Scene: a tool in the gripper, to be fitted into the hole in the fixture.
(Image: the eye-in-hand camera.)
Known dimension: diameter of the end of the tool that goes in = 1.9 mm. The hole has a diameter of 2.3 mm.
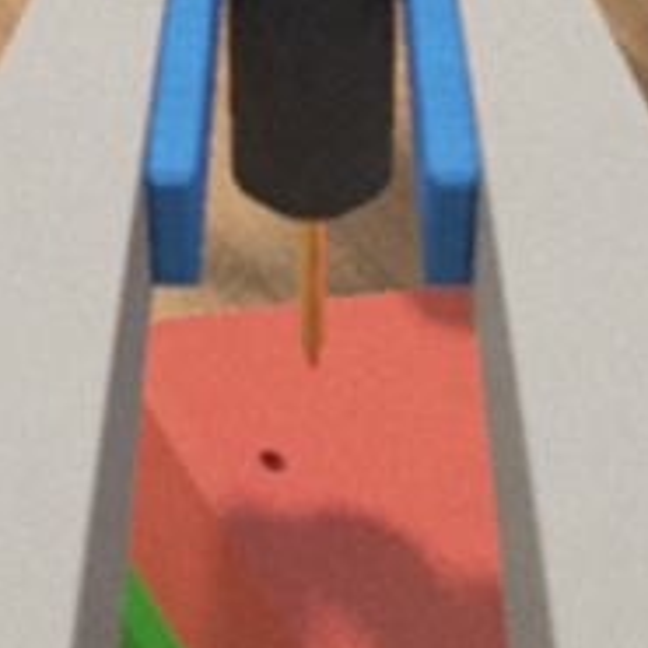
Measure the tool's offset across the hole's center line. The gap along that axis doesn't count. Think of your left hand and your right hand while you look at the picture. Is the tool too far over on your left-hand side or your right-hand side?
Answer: It's too far over on the left-hand side.

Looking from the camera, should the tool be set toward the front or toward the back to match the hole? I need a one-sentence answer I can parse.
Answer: It should be set toward the back.

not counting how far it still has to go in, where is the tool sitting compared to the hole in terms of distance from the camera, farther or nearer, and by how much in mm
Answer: nearer, 3.0 mm

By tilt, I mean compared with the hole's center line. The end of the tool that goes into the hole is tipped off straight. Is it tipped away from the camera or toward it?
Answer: away

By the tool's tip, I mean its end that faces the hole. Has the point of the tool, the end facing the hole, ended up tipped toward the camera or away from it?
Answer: Away from it

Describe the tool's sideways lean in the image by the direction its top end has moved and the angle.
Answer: Left, 21°

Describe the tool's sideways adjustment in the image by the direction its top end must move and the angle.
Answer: Right, 21°

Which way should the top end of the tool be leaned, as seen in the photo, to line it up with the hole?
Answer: Right
